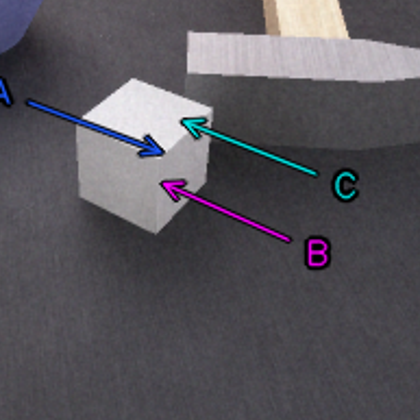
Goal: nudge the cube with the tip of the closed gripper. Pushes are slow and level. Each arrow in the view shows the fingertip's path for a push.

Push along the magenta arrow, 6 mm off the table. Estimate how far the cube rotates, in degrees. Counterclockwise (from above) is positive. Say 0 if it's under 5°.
0
